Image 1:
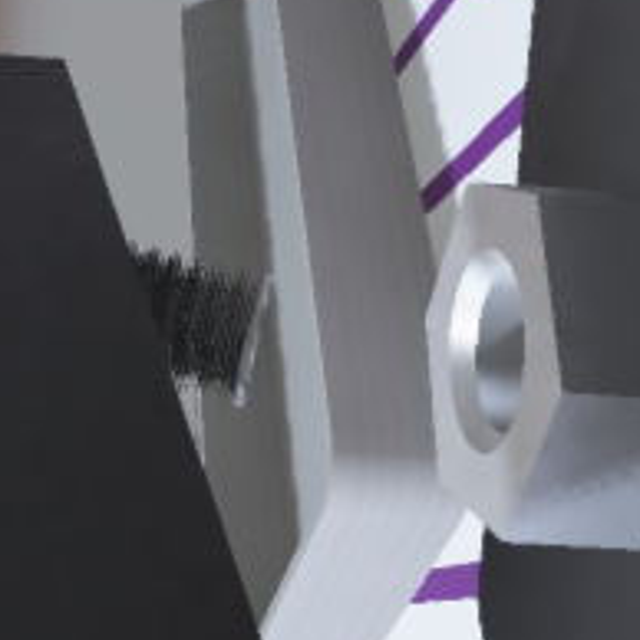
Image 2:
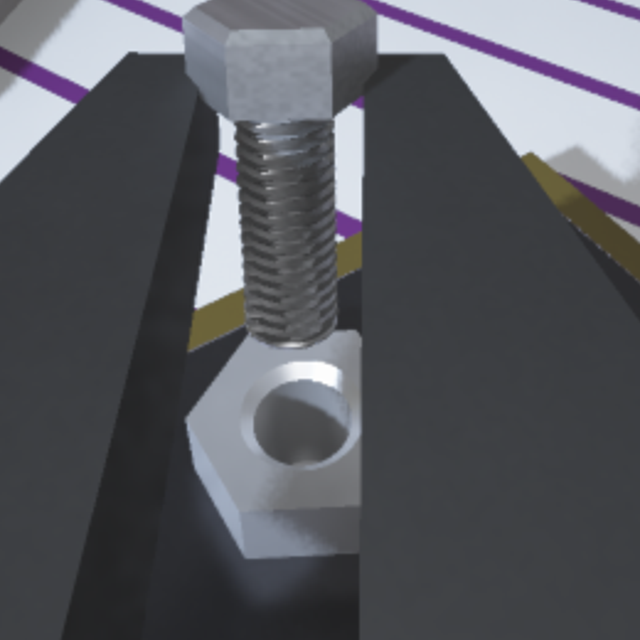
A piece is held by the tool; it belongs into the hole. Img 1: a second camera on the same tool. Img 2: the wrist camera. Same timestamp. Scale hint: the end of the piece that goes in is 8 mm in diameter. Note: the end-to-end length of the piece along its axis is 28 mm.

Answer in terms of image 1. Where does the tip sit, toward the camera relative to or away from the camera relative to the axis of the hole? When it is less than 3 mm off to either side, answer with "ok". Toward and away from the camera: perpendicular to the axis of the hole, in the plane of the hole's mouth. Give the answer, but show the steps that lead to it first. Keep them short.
Image 1: tip at [258, 340], hole at [484, 350]
Image 2: tip at [291, 323], hole at [302, 413]
Let g be the gap along the axis, d the offset away from image 1's camera, and s the offset downward in image 1
s ≈ 0.3 mm
In image 1 it looks 12.0 mm out along the axis: 0.94 g + 0.35 d = 12.0
In image 2 it looks -0.4 mm across the axis (right is positive): -0.6 d - 0.8 s = -0.4
Solving: g = 12.7 mm, d = 0.3 mm
Final answer: ok
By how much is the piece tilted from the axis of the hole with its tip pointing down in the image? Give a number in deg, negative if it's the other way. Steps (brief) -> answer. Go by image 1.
Tip at [258, 340]
10 mm back along its center line: [84, 299]
If it were straight, that would be at [78, 329]
The difference has a component of 30.8 px up in the image
At about 17.84 px/mm, that's 30.8 / 17.84 = 1.7 mm
Its rear end leans asin(1.7 / 10) = 10° that way, so its tip points down in the image
Final answer: +10
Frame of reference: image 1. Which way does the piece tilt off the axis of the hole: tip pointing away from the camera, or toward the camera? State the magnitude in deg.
toward, 11 deg
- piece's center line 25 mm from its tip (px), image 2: [281, 42]
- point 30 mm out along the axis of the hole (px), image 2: [286, 169]
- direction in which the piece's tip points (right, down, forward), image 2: [0.00, 0.93, 0.37]
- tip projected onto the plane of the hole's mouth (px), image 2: [298, 413]
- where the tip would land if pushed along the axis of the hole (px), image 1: [482, 354]
